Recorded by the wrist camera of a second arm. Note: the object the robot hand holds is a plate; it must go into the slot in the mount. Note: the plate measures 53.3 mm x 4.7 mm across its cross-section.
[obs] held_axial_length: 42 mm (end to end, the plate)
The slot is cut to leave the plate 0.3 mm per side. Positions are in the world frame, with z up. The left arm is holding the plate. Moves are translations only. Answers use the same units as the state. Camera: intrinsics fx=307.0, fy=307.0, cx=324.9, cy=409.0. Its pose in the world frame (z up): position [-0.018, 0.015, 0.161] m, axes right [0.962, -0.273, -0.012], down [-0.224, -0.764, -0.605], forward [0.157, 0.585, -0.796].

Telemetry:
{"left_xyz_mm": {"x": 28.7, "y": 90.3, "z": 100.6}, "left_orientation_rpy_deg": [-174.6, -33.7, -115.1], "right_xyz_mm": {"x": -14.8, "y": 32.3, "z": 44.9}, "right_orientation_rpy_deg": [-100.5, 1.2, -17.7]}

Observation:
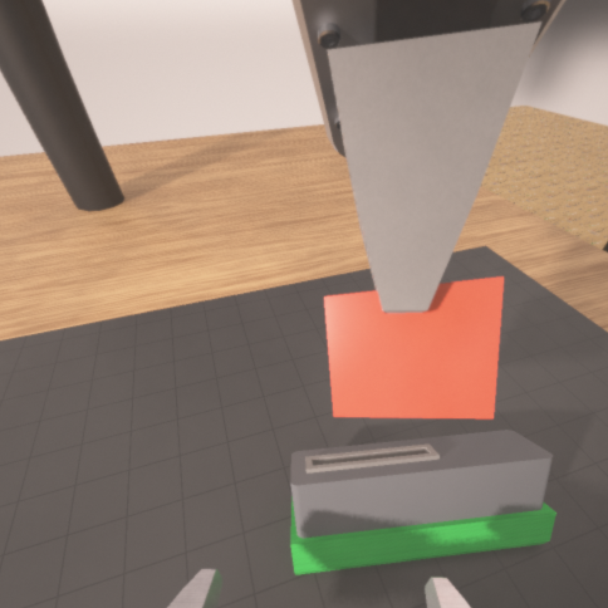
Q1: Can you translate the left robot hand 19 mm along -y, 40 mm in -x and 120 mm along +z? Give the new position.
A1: {"x": -11.3, "y": 71.3, "z": 220.6}

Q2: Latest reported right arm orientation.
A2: [-100.5, 1.2, -17.7]

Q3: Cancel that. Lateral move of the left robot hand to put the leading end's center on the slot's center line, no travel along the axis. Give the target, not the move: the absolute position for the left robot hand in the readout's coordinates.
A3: {"x": 24.1, "y": 112.5, "z": 87.0}
